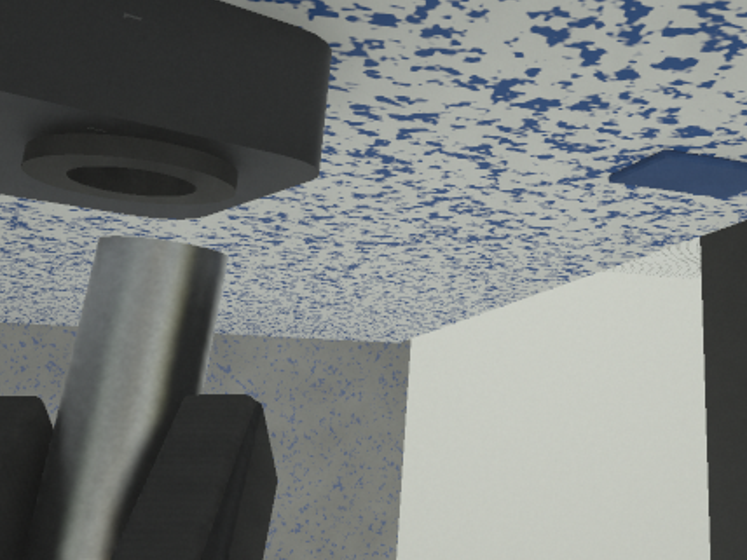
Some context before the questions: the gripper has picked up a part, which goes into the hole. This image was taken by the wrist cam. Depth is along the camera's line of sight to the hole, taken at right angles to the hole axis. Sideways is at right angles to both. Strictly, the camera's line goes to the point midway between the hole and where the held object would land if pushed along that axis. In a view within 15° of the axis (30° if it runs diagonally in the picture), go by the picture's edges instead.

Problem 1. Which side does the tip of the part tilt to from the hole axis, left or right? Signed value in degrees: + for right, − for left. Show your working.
Tip at (165, 248)
30 mm back along its center line: (117, 469)
If it were straight, that would be at (130, 470)
The difference has a component of 13.0 px left
At about 8.1 px/mm, that's 13.0 / 8.1 = 1.6 mm
Its rear end leans asin(1.6 / 30) = 3° that way, so its tip points right
Answer: 3

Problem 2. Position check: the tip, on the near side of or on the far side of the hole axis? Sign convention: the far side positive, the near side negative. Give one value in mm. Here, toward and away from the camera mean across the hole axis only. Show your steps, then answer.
Tip at (165, 248), hole at (133, 182)
Gap along the axis ≈ 11.2 mm
Pushed straight in, it lands at (176, 173)
Its miss has a component of 14.0 px to the near side
Scale that way ≈ 1.46 px/mm
Offset = 14.0 / 1.46 = 9.6 mm
Answer: -9.6

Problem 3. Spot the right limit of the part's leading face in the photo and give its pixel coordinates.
(228, 257)

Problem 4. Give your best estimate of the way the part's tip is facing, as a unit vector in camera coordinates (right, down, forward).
[0.09, -0.95, 0.30]

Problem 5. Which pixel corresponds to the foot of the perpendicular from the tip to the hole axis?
(120, 254)

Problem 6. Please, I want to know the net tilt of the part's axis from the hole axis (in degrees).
3°
